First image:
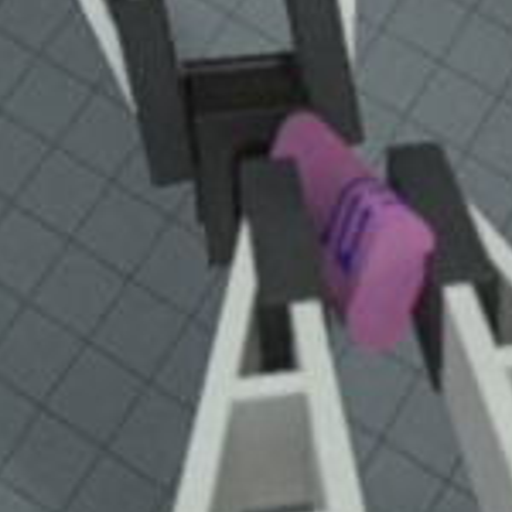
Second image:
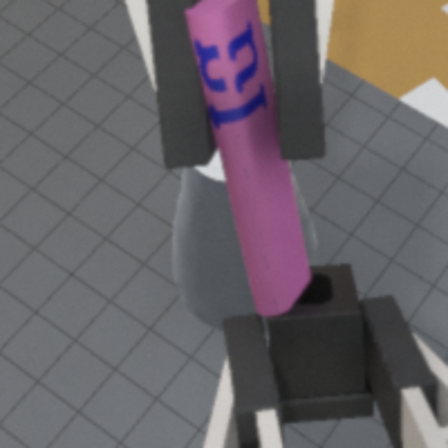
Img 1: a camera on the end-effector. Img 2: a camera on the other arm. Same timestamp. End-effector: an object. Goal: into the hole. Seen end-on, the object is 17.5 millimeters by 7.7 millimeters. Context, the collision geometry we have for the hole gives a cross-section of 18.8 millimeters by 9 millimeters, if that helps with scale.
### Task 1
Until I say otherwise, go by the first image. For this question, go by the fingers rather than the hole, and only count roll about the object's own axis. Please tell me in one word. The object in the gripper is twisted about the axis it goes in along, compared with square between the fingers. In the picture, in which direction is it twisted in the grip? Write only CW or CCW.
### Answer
CW
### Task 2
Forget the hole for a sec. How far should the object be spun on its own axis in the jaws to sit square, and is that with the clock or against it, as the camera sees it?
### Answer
26 degrees against the clock
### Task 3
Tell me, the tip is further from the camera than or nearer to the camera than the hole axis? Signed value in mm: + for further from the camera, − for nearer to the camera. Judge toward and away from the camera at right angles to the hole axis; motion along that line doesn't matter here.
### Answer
-4.8
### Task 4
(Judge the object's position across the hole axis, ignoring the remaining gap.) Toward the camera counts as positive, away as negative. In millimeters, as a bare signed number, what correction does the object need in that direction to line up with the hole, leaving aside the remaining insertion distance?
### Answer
-4.8
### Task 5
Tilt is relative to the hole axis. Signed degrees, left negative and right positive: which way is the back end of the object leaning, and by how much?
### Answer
+7°
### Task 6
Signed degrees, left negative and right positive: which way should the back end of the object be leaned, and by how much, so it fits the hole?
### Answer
-7°
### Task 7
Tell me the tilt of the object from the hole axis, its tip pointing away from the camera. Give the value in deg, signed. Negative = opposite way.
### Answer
9
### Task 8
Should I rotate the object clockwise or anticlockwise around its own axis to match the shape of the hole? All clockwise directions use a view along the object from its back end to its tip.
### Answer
anticlockwise
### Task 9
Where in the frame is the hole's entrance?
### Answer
[258, 188]
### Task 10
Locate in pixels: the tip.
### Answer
[292, 161]
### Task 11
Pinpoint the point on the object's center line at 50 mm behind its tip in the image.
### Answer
[366, 253]
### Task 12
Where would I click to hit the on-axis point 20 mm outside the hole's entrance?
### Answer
[268, 245]
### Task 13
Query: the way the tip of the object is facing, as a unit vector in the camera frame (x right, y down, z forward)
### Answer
[-0.23, -0.18, 0.96]
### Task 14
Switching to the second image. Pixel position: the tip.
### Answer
[283, 292]
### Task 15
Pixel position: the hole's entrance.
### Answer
[311, 288]
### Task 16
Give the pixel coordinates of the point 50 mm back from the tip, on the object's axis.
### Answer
[234, 63]
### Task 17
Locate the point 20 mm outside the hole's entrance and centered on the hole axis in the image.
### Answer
[305, 200]
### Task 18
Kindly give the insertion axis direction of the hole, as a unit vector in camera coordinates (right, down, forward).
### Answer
[0.05, 0.94, 0.34]
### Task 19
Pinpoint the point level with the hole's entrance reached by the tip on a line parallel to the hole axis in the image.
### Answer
[284, 300]
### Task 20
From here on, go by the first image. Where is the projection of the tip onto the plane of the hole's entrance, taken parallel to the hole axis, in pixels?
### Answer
[290, 156]
